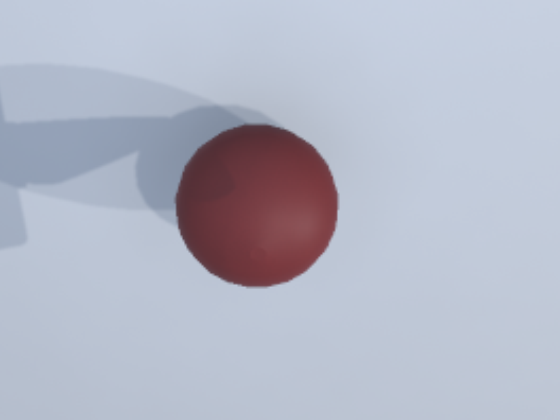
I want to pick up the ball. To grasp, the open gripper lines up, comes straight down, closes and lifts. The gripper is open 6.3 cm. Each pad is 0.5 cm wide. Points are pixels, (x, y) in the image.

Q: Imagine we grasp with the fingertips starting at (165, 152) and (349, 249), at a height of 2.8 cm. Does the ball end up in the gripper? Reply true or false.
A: true
